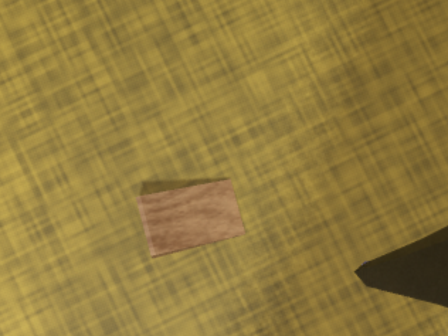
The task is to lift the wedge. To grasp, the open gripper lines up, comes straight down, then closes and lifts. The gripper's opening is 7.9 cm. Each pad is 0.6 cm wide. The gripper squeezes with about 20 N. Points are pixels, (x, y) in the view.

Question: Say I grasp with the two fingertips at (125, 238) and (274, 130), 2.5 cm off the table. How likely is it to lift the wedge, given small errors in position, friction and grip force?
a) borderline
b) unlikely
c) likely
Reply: b
